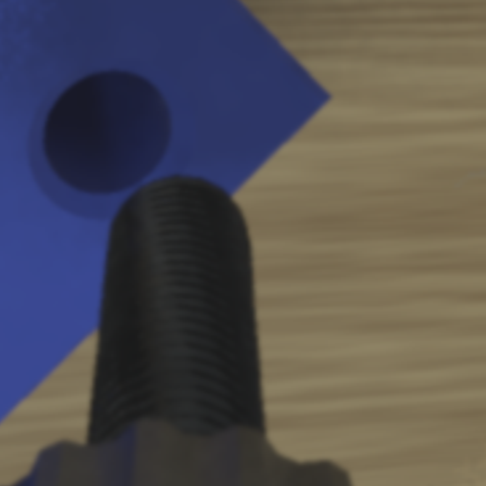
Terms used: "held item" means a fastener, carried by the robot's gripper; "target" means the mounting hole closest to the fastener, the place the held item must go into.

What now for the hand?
Tilt the fastener's back end 17° to the right and 3° toward the bottom of the picture, pivoting on its tip. Then push it straight in.
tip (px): (179, 239)
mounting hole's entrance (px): (112, 140)
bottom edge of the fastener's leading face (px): (180, 304)
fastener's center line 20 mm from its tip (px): (177, 347)
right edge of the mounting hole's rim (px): (177, 131)
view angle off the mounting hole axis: 26°
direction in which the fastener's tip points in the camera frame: [-0.04, -0.24, 0.97]
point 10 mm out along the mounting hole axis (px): (140, 181)
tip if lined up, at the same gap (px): (179, 239)
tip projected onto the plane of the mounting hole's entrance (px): (112, 139)
